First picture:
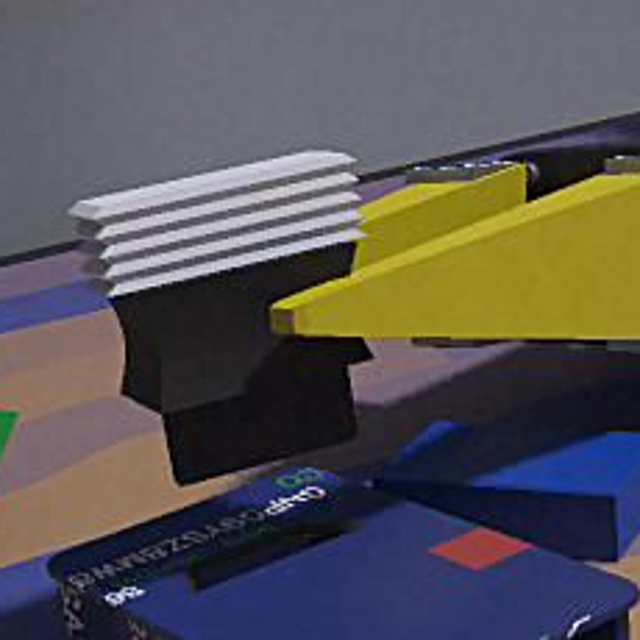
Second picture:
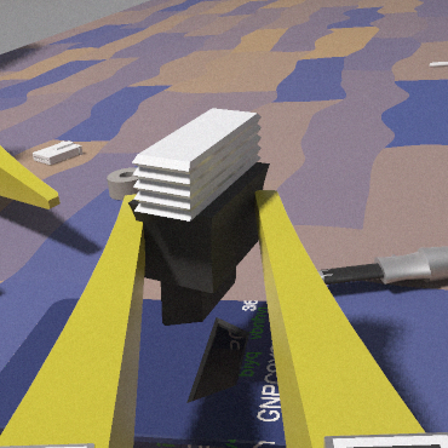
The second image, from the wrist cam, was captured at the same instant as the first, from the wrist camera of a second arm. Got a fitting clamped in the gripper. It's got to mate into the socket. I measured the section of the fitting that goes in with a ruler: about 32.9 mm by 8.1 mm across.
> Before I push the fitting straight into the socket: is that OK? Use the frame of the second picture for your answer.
Not yet. Tilt the fitting's upper end 5.1 degrees left, pivoting on its leading end. Twist it 13.4 degrees counterclockwise, as seen from its upper end. Move the fitting 3 mm right and 1 mm to the near side. Then guide it straight in.

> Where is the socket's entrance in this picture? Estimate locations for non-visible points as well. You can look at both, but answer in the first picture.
(262, 550)

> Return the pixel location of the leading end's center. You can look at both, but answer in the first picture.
(260, 458)

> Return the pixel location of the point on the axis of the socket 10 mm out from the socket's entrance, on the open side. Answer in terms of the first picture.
(256, 496)

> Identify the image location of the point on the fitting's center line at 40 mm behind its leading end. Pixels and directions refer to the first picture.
(217, 214)

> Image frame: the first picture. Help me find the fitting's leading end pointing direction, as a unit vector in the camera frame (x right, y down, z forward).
[0.17, 0.91, 0.38]

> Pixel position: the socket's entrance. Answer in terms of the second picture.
(223, 356)

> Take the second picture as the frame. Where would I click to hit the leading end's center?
(205, 298)

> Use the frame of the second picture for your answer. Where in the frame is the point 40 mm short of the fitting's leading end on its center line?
(202, 154)

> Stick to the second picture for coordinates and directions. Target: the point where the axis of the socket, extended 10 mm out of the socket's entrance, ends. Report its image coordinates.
(219, 323)

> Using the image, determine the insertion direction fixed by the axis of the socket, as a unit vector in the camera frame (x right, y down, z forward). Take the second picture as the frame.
[0.11, 0.96, 0.27]

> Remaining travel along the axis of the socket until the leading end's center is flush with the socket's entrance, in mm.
17 mm

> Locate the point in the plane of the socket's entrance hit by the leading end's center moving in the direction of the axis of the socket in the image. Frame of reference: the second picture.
(212, 356)

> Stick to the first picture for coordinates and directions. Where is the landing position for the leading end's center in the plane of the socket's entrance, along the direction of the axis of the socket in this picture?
(271, 555)

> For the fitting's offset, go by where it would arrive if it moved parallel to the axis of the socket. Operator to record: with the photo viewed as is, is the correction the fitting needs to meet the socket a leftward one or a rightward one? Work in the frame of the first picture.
Leftward

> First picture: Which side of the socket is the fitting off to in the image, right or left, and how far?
Right, 1 mm
